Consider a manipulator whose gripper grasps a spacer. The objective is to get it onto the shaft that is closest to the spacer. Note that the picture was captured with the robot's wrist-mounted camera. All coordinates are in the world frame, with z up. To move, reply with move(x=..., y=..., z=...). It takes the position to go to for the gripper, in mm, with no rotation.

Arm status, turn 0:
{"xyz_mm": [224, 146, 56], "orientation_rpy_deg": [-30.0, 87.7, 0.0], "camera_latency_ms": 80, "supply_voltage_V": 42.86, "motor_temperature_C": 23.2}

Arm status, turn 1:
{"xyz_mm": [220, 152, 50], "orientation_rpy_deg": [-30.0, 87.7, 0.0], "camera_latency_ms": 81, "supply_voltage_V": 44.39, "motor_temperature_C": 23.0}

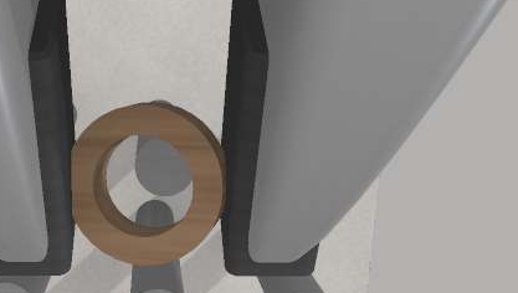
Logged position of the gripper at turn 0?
[224, 146, 56]

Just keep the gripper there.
move(x=220, y=152, z=50)
